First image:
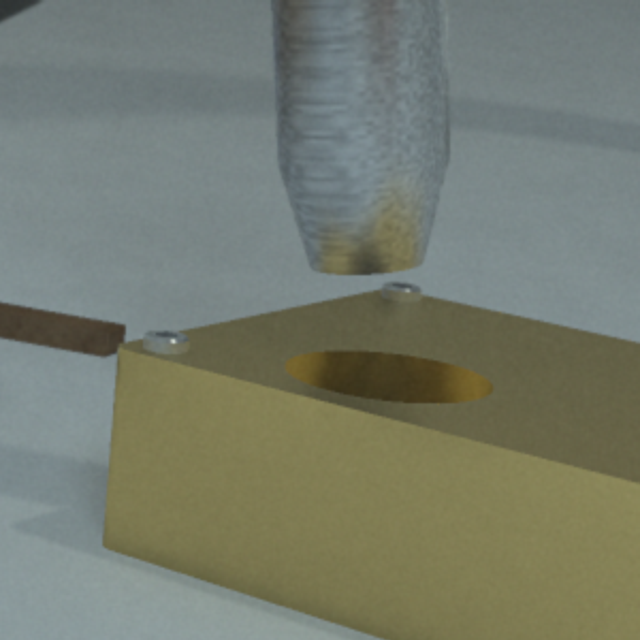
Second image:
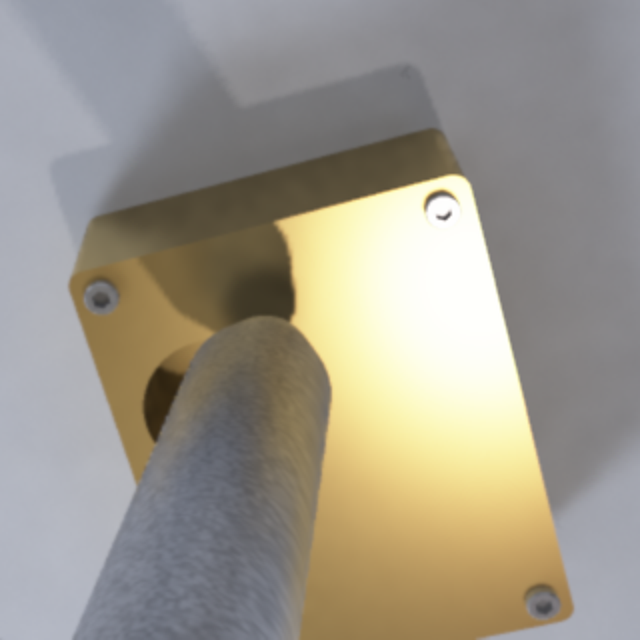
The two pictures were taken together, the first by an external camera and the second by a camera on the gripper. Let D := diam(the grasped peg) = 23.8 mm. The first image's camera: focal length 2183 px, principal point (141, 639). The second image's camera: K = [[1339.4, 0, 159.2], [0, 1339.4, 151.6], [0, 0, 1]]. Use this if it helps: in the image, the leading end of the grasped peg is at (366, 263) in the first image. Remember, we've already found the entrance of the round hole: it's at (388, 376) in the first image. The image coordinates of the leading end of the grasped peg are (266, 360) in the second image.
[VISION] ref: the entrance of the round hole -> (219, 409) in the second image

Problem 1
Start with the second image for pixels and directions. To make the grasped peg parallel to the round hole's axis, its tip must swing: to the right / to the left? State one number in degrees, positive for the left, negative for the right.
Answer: +7
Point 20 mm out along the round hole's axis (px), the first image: (407, 229)
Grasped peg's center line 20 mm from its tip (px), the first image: (362, 119)
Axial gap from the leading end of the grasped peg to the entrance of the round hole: 11.7 mm
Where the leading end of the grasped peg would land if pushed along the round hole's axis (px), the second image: (266, 331)

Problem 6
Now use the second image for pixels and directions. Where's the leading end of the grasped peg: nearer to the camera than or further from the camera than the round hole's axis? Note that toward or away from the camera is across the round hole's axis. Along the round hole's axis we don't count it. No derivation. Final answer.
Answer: Nearer

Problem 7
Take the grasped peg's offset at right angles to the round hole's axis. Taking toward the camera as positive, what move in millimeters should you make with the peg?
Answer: -16.0 mm
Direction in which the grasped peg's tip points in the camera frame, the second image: [0.18, -0.21, 0.96]

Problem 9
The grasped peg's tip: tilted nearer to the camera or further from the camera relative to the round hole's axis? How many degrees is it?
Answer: Further, 5°
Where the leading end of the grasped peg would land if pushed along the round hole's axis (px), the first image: (357, 344)
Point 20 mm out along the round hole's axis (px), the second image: (217, 466)
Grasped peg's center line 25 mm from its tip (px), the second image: (250, 418)
